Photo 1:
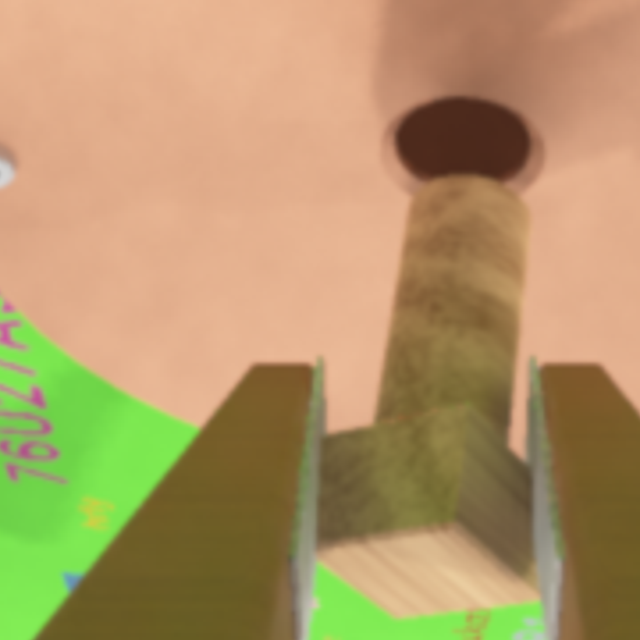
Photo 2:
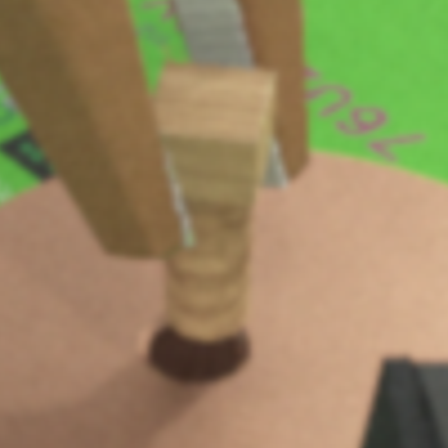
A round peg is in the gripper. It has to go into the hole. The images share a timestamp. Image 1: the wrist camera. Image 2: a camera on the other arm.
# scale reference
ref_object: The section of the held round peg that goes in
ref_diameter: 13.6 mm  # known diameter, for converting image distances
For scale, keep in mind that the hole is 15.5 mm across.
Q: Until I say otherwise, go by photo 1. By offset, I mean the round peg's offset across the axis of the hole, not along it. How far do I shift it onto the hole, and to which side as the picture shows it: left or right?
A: 1.1 mm to the left
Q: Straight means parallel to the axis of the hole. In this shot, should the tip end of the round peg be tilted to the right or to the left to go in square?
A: It should be tilted to the left.
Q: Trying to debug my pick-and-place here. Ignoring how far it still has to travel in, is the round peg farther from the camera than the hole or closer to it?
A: Farther
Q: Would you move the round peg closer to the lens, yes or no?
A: Yes
